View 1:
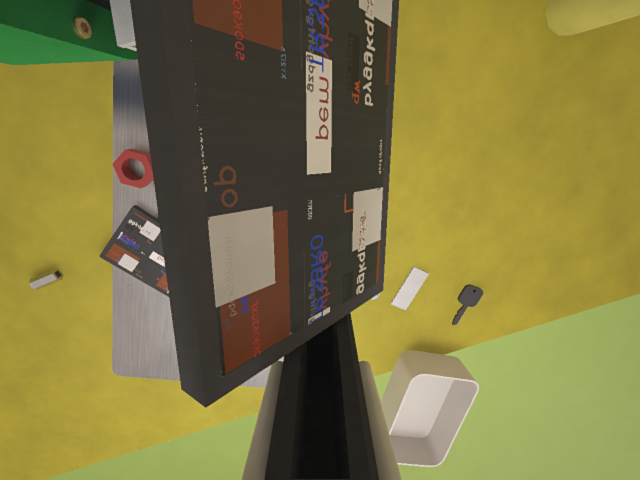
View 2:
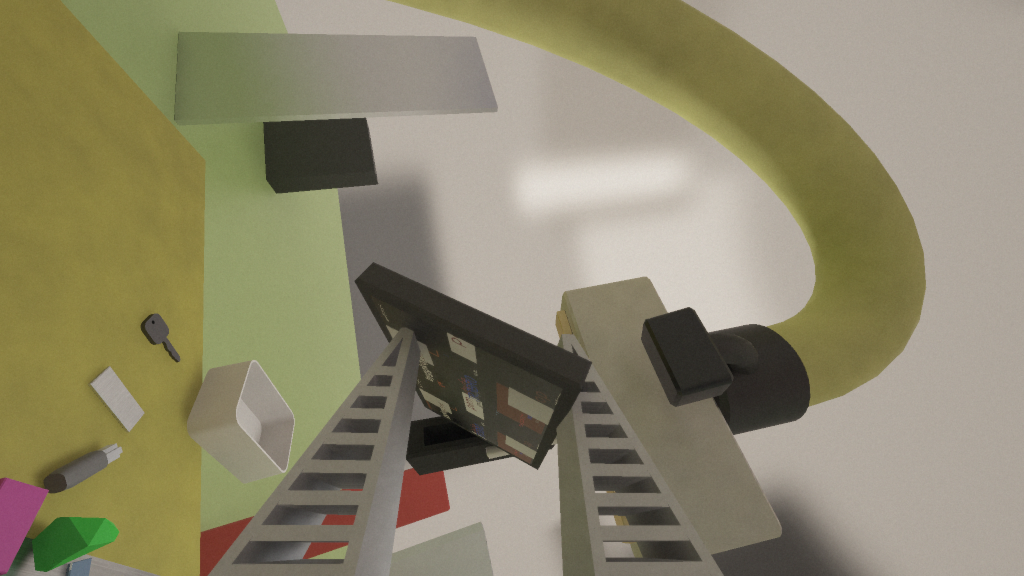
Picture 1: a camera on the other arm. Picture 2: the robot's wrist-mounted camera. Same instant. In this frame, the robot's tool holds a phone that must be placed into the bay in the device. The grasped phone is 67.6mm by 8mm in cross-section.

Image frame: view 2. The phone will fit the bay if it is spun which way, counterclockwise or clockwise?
counterclockwise

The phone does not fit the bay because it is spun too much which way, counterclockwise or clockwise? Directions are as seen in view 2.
clockwise

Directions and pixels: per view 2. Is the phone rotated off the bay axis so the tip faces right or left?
Right

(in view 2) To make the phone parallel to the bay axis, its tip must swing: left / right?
Left

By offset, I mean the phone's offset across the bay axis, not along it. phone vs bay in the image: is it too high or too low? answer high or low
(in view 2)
low

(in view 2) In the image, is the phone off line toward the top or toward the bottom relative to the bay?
Toward the bottom

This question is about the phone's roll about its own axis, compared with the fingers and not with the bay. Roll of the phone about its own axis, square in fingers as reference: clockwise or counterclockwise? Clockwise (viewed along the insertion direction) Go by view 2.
Clockwise

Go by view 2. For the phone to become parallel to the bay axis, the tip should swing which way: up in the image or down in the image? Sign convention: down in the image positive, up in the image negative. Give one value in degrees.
1

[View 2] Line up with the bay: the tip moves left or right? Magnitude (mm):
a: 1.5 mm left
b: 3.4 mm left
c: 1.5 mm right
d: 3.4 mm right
d

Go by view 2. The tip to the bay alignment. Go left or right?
Right

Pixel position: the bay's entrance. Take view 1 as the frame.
(319, 347)

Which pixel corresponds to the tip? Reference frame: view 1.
(308, 330)

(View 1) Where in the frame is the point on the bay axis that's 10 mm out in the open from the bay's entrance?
(319, 312)

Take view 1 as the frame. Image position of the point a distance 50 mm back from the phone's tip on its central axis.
(306, 128)

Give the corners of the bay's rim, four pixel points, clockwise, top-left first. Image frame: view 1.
(306, 288), (333, 288), (350, 478), (290, 478)

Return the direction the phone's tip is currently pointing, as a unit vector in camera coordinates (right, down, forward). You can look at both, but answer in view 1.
[0.00, 0.96, 0.27]

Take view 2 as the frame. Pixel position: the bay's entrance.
(489, 424)

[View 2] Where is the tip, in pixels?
(482, 430)

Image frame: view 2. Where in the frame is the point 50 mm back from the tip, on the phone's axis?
(477, 399)

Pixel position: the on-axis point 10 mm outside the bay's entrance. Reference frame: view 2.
(489, 419)

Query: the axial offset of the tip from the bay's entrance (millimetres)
2.5 mm

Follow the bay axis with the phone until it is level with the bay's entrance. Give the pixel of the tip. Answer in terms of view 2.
(482, 431)

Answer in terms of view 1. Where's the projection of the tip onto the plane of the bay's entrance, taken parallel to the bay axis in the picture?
(308, 338)

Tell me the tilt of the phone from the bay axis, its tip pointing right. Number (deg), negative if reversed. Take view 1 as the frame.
0
